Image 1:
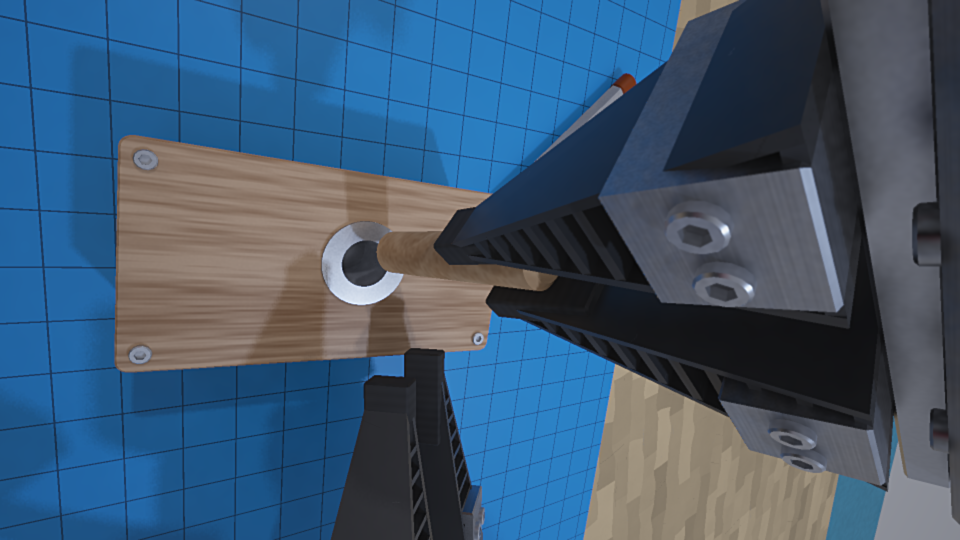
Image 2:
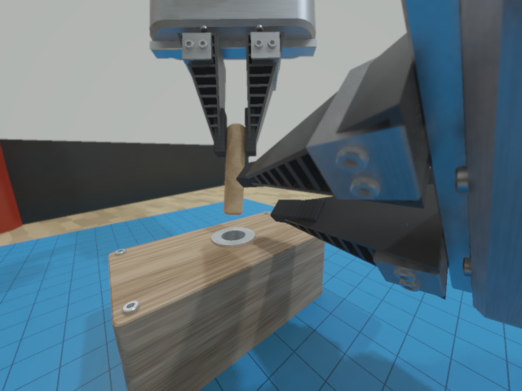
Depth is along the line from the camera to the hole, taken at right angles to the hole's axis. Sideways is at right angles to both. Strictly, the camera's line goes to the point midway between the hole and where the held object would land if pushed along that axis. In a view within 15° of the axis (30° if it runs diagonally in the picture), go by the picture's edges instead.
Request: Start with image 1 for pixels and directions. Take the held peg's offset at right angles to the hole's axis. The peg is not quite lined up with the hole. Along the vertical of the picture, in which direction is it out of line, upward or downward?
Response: Upward
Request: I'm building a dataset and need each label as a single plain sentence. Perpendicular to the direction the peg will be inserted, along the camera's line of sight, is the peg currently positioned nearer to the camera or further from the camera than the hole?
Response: It is positioned further from the camera.
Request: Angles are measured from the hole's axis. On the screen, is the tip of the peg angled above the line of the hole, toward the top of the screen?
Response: No
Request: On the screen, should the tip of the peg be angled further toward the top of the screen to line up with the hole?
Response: Yes
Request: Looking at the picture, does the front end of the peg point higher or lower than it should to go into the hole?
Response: lower
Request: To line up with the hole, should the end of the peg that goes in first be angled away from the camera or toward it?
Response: away
